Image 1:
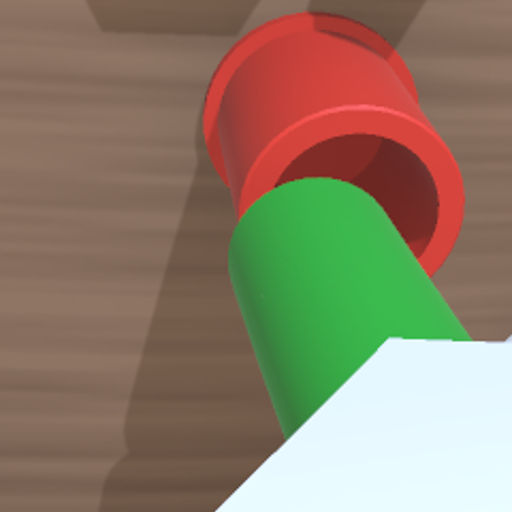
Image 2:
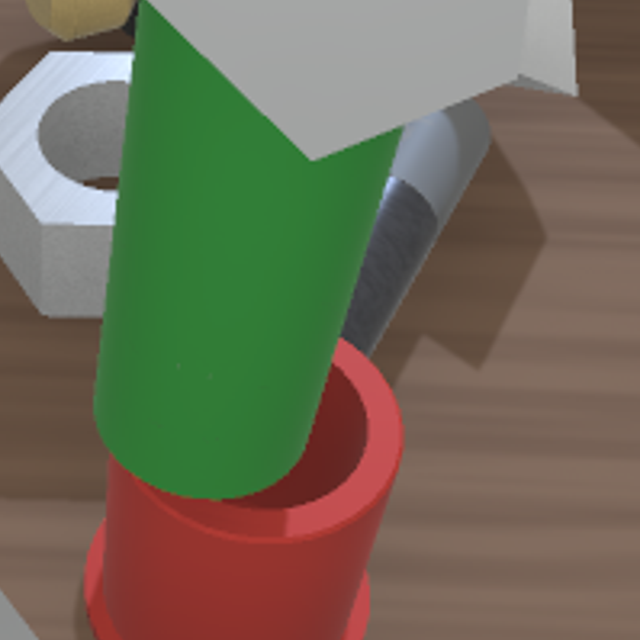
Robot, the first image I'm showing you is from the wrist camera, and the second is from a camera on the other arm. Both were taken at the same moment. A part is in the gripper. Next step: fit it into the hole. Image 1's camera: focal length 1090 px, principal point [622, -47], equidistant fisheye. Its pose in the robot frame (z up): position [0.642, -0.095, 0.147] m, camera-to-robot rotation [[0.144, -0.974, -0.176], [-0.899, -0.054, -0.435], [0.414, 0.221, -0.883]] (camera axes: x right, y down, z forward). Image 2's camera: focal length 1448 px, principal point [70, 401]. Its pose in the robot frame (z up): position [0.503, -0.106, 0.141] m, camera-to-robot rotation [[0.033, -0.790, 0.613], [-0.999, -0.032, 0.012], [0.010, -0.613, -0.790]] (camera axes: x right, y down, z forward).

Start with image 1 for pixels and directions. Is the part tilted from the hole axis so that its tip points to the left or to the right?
Left
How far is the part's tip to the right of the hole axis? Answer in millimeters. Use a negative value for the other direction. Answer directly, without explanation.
-6
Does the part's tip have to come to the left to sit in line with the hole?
No
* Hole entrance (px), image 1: [354, 215]
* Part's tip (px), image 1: [312, 256]
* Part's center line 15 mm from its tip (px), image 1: [344, 322]
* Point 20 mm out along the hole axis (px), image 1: [394, 300]
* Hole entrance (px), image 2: [257, 417]
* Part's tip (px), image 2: [201, 410]
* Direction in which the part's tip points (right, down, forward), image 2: [-0.06, 0.63, 0.78]
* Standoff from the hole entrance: 5 mm
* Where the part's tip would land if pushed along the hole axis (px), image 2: [197, 441]
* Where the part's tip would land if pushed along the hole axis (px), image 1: [306, 238]
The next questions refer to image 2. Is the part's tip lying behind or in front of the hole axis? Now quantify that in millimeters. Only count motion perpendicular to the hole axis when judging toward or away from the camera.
4 mm in front
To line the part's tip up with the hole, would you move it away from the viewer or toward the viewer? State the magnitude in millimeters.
4 mm away
